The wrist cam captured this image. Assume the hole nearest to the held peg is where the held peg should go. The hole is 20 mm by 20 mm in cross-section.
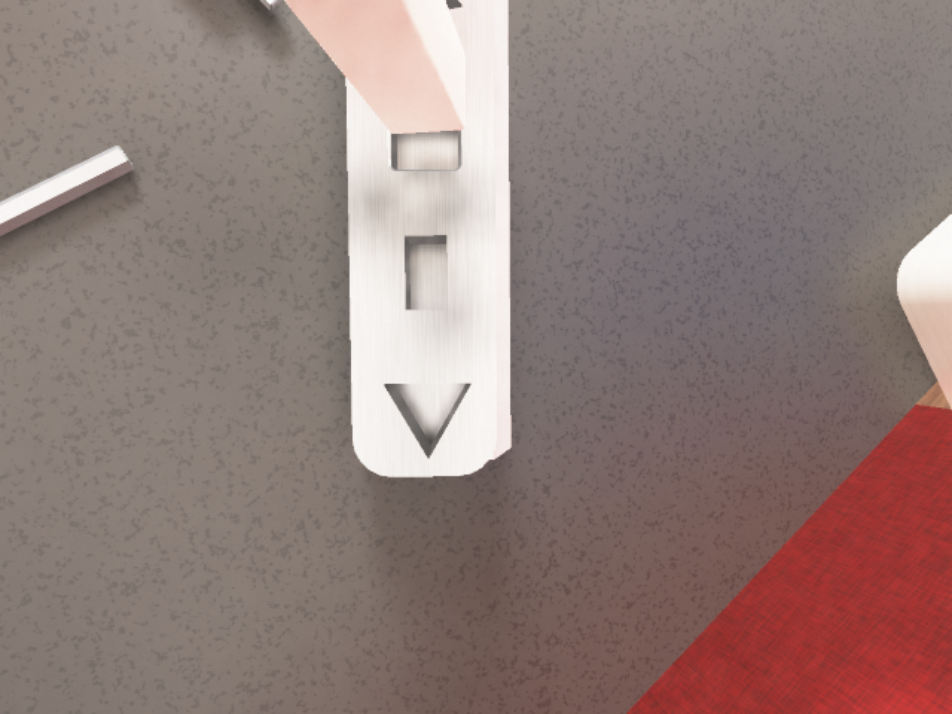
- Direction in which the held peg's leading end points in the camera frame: [0.16, 0.03, 0.99]
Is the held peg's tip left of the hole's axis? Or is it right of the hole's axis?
Right
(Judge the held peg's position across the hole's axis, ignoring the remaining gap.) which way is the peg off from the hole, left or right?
right
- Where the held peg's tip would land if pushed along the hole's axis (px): [431, 130]
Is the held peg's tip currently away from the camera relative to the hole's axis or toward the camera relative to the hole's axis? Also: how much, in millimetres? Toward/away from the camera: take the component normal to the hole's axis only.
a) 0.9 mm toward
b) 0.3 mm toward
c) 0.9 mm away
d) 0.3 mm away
c
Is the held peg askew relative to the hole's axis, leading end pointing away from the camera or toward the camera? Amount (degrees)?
Toward, 6.0 degrees
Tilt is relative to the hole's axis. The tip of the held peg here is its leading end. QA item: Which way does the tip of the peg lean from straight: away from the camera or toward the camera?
The tip leans 6.0° toward the camera.
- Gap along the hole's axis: 28.8 mm
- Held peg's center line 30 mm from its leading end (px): [391, 29]
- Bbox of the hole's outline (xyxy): [389, 99, 459, 168]
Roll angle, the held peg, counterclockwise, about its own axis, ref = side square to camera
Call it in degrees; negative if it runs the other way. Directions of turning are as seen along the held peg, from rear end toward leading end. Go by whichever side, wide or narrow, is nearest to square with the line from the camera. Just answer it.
-28.6
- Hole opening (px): [424, 134]
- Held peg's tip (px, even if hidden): [427, 94]
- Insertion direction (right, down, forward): [-0.04, -0.04, 1.00]
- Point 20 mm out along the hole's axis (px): [420, 111]
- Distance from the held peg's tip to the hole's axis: 2.4 mm
